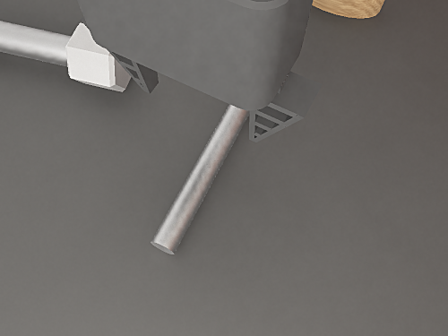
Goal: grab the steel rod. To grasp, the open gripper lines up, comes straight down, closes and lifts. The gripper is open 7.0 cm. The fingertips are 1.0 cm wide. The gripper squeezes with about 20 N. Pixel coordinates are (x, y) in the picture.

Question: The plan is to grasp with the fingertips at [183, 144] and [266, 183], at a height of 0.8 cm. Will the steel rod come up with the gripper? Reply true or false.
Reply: true
